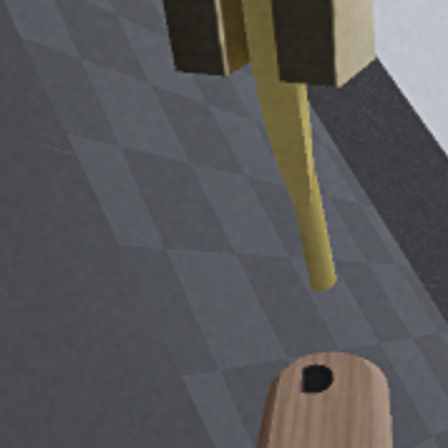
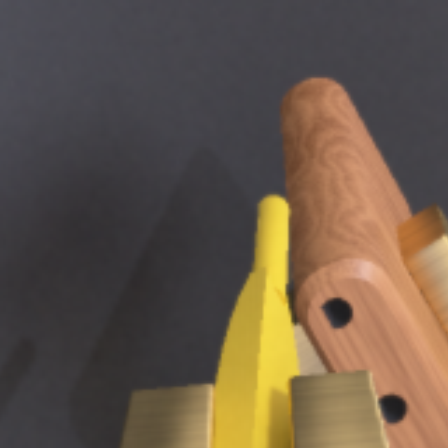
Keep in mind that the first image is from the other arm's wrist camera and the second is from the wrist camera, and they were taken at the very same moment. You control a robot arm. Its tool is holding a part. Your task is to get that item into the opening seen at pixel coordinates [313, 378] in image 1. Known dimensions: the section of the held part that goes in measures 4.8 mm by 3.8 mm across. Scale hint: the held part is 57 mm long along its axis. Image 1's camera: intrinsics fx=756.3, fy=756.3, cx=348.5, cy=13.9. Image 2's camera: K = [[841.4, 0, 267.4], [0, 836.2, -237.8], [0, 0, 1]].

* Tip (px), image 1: x=321, y=282
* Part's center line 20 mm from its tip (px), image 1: x=298, y=167
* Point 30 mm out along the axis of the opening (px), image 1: x=291, y=171
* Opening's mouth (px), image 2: x=336, y=313
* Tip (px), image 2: x=273, y=209
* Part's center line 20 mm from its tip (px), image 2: x=266, y=311
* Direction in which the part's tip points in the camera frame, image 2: [0.05, -0.14, 0.99]
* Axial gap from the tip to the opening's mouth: 0.3 mm
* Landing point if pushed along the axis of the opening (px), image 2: x=273, y=208
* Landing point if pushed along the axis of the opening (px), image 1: x=321, y=283
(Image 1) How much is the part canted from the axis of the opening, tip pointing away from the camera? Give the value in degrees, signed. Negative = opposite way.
-1
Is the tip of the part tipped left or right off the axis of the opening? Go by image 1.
Right
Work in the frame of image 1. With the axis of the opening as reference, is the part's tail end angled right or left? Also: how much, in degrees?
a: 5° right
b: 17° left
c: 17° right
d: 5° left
d
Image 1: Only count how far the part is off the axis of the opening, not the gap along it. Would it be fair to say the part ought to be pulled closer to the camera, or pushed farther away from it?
pulled
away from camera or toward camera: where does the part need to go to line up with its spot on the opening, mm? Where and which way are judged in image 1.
toward camera, 20.2 mm
